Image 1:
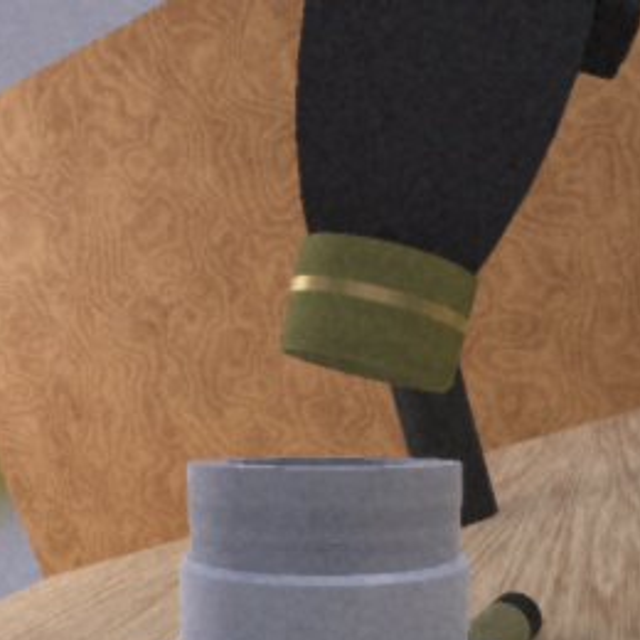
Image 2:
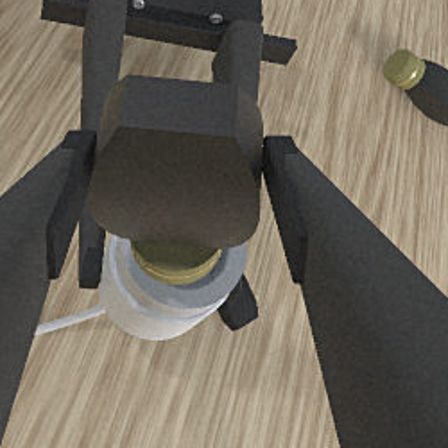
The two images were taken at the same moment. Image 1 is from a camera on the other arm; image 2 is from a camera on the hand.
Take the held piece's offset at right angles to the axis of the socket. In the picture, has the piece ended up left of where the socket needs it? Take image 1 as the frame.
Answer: No
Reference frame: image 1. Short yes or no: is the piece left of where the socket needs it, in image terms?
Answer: No
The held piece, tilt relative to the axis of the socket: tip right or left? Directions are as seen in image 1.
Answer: left
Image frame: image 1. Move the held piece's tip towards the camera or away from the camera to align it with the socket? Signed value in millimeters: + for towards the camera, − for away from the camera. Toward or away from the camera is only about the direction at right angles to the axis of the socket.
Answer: +3.6
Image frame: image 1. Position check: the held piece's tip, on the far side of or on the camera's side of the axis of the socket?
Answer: far side
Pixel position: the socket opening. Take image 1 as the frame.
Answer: (325, 461)
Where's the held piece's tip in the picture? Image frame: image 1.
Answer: (364, 371)
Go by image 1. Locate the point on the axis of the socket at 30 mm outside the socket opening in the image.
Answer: (324, 230)
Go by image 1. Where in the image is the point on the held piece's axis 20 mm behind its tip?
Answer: (399, 223)
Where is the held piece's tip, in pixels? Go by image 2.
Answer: (176, 239)
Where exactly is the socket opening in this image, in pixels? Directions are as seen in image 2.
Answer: (185, 242)
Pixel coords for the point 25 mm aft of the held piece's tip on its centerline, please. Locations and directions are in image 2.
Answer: (177, 206)
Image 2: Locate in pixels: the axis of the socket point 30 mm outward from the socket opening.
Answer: (215, 207)
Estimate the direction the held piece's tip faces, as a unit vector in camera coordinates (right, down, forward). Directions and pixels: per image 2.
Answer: [-0.03, 0.51, 0.86]
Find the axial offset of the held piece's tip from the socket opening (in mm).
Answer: 12.3
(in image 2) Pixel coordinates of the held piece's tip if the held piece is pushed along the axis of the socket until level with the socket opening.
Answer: (166, 252)
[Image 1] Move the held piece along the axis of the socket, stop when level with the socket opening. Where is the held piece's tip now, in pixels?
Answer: (363, 460)
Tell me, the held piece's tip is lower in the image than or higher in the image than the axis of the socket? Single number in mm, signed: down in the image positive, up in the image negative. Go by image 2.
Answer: +3.3
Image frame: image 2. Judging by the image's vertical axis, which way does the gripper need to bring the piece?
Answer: Up
